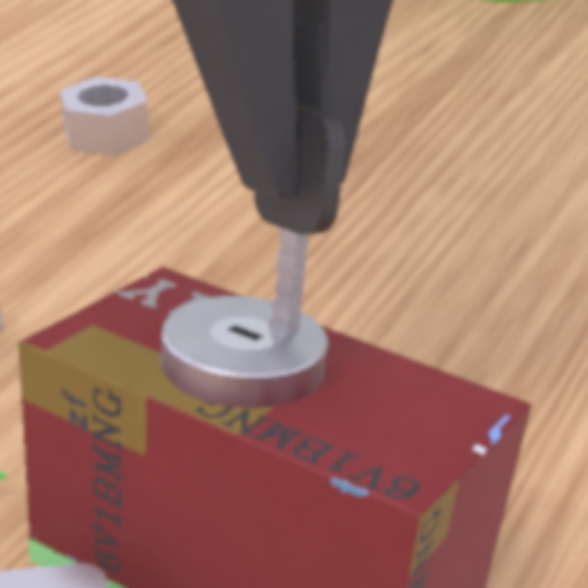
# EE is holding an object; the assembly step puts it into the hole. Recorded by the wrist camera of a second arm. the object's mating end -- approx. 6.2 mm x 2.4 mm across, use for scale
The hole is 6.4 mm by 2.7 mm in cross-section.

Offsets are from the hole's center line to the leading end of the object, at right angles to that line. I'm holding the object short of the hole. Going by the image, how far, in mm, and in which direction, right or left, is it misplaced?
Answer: 6.4 mm, right
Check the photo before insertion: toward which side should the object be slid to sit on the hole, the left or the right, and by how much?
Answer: The left, 6.4 mm
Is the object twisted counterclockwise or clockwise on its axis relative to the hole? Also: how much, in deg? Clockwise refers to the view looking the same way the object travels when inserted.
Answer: Hard to tell from this view: somewhere between 25.0° clockwise and 6.0° counterclockwise. I'd look again from closer, or from another side.
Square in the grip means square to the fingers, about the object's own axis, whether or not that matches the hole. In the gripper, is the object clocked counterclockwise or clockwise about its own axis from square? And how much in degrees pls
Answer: Unclear from this view: somewhere between 11.0° clockwise and 19.0° counterclockwise. A closer look or another angle would help.
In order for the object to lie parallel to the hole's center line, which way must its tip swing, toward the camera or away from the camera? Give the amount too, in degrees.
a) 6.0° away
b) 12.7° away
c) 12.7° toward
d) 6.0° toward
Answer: b
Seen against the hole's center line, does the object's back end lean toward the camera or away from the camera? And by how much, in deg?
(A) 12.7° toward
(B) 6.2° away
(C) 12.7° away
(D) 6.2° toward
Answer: C
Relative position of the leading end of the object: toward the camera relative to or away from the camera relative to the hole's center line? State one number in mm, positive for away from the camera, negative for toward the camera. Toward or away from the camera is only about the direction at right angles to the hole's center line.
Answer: -3.7
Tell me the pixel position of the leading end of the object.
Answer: x=281, y=343
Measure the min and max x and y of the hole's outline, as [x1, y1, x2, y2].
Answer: [225, 324, 264, 341]
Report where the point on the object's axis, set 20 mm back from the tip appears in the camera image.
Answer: x=292, y=226
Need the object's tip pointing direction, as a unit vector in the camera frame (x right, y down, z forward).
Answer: [-0.08, 0.90, 0.42]
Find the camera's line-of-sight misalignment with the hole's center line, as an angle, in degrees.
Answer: 62.0°
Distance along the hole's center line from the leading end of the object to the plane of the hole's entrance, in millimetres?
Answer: 0.6 mm
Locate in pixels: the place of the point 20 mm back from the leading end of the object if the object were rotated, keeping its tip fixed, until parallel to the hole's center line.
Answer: x=291, y=234
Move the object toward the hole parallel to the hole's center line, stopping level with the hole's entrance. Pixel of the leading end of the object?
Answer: x=281, y=346
